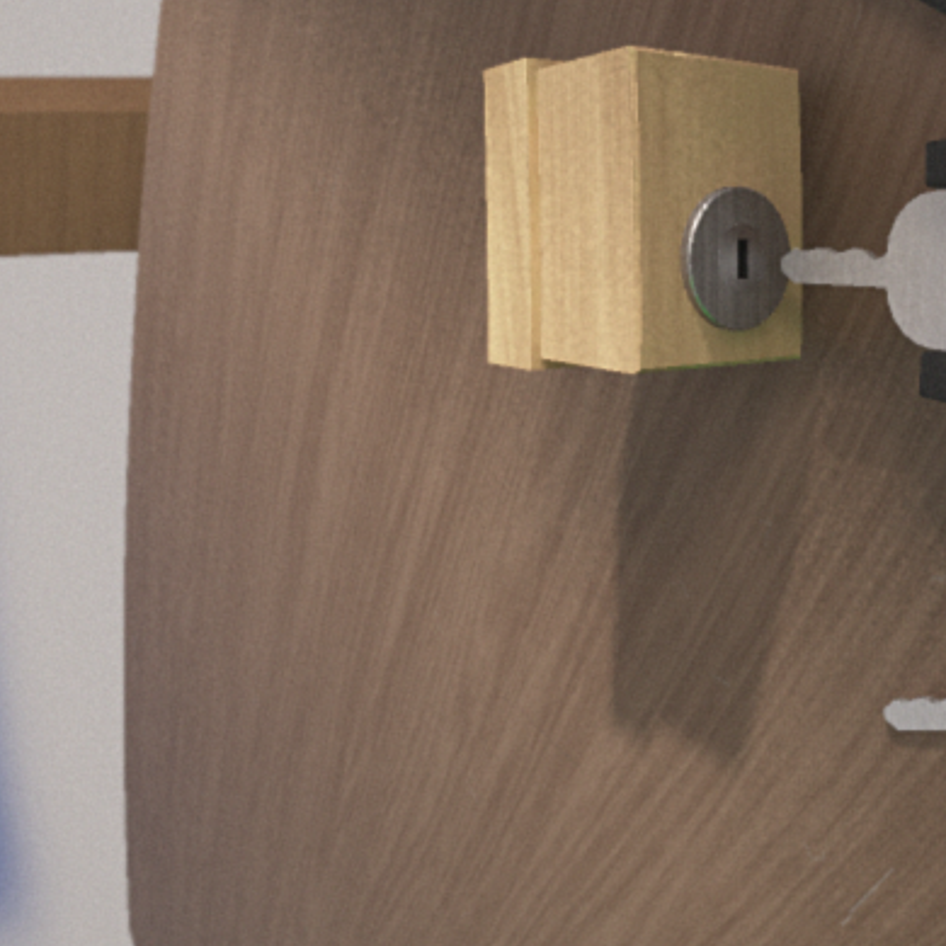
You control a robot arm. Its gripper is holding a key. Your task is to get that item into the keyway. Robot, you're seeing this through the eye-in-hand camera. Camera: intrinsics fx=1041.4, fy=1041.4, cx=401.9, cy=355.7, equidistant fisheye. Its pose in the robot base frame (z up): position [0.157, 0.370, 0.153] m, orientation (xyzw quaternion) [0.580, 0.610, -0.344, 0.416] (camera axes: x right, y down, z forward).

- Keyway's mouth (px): [742, 258]
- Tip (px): [785, 264]
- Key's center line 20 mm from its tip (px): [871, 267]
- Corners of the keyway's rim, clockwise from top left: [737, 239], [748, 239], [748, 278], [737, 278]
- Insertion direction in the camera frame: [-0.42, -0.09, 0.90]
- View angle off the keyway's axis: 44°
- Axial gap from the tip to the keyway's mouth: 3 mm
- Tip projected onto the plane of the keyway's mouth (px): [771, 263]

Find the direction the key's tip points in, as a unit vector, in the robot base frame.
[0.00, -1.00, 0.00]

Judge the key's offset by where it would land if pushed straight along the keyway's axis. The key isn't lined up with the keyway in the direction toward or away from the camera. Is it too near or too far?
Too far

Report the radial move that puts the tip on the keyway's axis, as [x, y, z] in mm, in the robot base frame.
[-0.9, 0.0, 7.3]

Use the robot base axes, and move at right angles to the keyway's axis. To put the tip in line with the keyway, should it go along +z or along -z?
+z

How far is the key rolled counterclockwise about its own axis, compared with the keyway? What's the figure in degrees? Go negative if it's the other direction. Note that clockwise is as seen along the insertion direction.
-2

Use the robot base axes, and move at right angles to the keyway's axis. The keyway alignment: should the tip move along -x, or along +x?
-x
